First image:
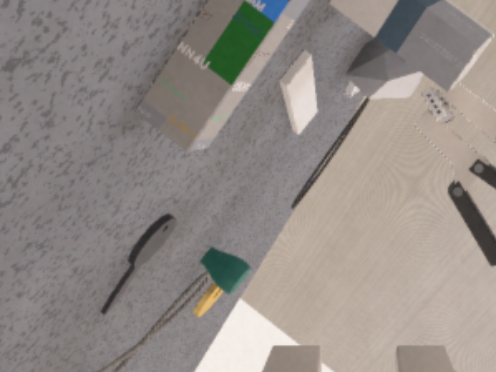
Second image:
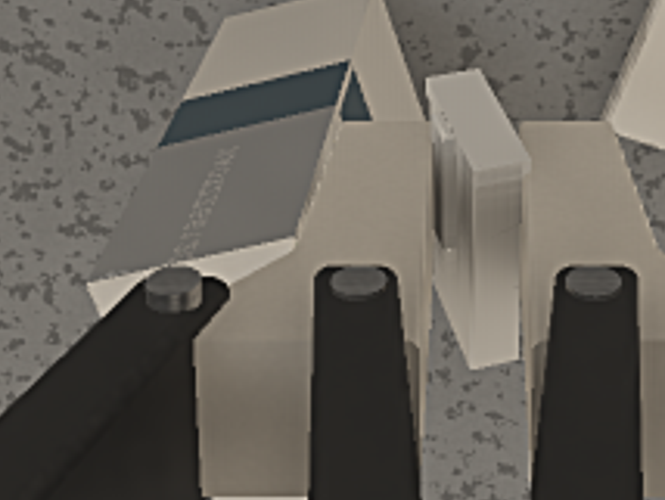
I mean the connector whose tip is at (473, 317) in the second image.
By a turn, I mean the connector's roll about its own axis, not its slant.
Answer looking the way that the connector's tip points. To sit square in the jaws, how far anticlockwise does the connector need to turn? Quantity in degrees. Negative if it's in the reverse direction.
-18
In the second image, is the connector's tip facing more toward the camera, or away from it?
away
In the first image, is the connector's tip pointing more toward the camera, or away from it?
toward
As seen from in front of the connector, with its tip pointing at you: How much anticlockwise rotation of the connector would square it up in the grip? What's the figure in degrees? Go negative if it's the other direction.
18
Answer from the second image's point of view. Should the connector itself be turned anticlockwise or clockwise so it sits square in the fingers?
clockwise
